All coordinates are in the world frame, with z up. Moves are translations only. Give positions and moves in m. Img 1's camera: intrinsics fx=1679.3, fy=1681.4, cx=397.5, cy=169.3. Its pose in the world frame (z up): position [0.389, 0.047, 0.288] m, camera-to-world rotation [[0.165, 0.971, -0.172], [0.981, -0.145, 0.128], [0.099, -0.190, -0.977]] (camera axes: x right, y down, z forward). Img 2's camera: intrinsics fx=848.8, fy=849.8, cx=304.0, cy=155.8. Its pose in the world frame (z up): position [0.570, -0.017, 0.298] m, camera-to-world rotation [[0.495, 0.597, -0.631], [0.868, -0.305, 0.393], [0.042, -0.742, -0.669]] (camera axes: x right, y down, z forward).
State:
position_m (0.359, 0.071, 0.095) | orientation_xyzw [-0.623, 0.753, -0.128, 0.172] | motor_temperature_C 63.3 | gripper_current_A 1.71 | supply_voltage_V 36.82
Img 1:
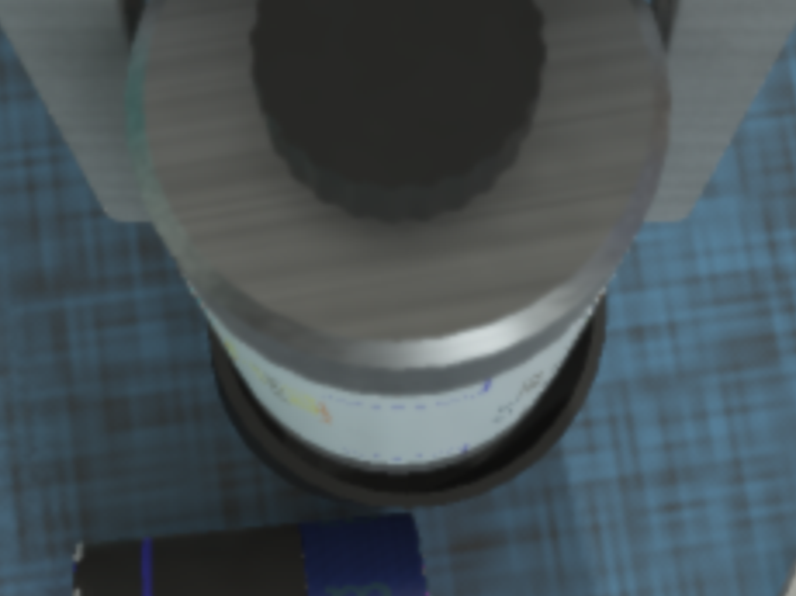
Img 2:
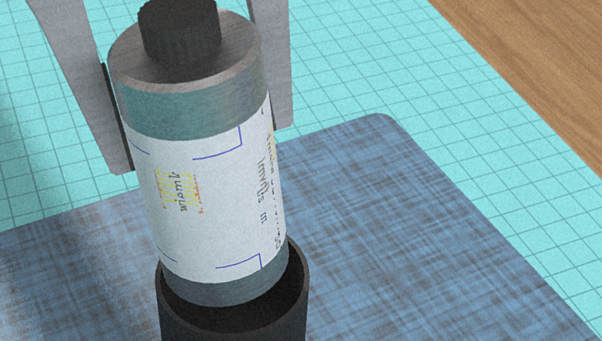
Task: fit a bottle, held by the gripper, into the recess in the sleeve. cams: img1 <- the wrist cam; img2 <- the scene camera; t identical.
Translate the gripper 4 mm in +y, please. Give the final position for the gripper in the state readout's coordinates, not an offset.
(0.359, 0.075, 0.095)
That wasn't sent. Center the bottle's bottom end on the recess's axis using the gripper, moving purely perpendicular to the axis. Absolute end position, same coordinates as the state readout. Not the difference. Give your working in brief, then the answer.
Now at (0.359, 0.071, 0.095)
Move by (-0.001, 0.003, 0.000)
x: 0.359 - 0.001 = 0.358
y: 0.071 + 0.003 = 0.074
z: 0.095 + 0.000 = 0.095
=> (0.358, 0.074, 0.095)
